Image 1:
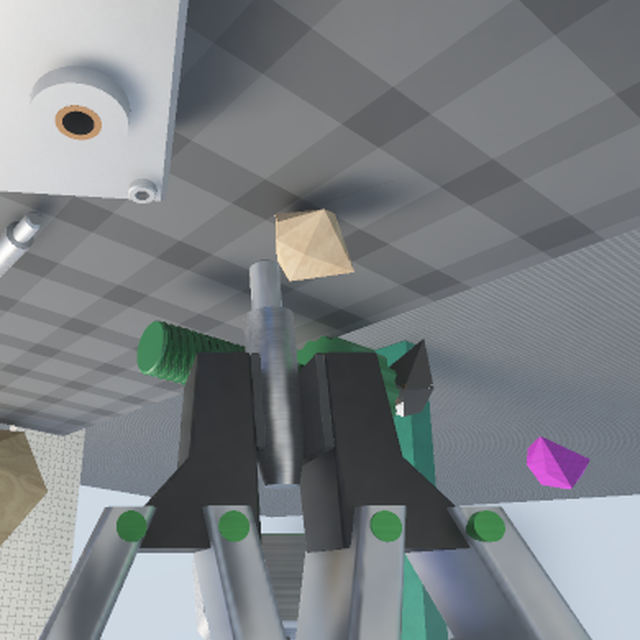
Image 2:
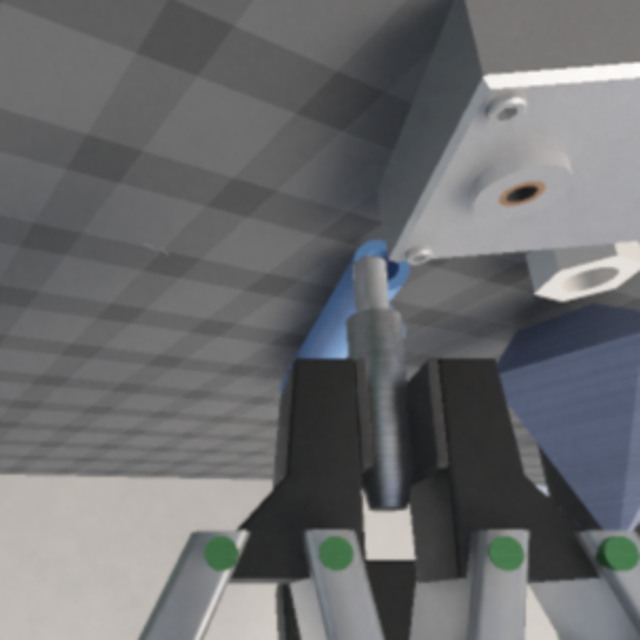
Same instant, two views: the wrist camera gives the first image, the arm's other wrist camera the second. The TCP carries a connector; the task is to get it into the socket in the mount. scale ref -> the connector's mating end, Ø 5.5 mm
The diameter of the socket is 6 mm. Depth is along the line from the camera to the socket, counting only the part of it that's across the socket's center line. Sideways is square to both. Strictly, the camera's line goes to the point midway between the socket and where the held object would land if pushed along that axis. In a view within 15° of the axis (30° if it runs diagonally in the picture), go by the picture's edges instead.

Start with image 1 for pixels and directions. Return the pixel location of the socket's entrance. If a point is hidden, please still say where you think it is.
(78, 123)
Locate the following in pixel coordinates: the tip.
(263, 264)
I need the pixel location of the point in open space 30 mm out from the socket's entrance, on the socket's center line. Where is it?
(60, 269)
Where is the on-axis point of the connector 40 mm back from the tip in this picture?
(280, 471)
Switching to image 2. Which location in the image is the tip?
(368, 260)
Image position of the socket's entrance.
(521, 194)
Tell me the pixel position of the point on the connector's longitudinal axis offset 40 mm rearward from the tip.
(386, 492)
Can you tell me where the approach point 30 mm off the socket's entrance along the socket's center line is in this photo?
(556, 333)
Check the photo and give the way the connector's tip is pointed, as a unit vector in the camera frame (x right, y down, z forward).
[0.00, -0.96, 0.29]
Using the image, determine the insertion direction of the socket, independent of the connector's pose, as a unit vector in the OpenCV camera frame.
[-0.08, -0.96, 0.28]
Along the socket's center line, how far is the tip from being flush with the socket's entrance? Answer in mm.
19 mm
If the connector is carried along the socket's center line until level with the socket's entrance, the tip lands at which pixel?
(352, 167)
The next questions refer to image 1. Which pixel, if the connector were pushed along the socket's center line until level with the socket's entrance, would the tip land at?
(264, 181)
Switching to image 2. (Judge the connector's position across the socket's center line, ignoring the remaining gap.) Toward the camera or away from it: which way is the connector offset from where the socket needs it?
Toward
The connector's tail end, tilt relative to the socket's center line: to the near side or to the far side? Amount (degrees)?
Near side, 3 degrees
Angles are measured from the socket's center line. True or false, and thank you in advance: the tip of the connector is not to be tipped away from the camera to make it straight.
True
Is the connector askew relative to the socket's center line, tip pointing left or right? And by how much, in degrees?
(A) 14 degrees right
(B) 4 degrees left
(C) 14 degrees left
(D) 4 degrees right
D
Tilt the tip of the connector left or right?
Left
